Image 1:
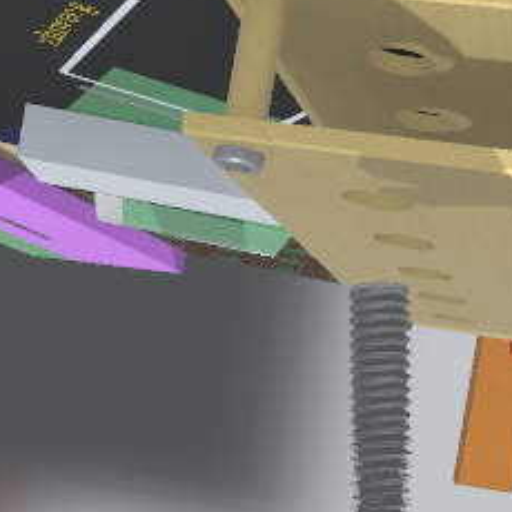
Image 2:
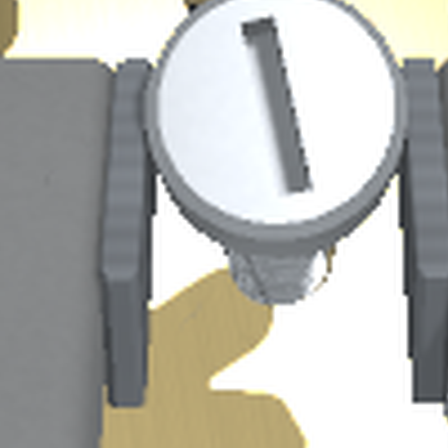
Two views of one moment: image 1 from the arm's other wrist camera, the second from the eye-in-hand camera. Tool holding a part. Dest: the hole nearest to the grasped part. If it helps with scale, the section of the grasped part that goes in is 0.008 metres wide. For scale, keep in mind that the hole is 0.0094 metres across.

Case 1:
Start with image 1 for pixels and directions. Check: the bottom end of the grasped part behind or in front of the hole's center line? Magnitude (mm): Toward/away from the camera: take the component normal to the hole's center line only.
In front, 3.3 mm
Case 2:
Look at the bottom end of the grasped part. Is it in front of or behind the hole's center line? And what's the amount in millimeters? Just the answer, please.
In front, 3.3 mm
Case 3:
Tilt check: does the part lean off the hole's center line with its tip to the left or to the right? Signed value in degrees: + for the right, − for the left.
-10.1
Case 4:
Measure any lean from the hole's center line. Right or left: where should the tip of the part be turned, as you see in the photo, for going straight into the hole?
right
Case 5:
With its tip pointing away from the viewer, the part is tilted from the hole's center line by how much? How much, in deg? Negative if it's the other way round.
+3.4
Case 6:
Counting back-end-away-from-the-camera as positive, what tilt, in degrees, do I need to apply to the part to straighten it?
3.4 degrees
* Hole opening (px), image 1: [377, 200]
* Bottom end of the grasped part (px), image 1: [379, 288]
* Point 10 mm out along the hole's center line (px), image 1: [363, 277]
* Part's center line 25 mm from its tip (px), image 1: [381, 486]
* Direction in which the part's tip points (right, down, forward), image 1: [-0.01, -1.00, 0.07]
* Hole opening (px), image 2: [280, 248]
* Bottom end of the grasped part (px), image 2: [277, 257]
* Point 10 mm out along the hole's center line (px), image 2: [302, 222]
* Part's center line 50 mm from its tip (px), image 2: [276, 122]
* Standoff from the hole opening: 11.6 mm
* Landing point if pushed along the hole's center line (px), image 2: [253, 286]
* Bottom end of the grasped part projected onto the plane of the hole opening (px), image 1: [395, 197]
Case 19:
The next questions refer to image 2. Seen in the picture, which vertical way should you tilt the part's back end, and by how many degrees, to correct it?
Up, 3.0°
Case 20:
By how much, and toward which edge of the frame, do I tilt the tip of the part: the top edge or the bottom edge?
3.0° toward the bottom edge
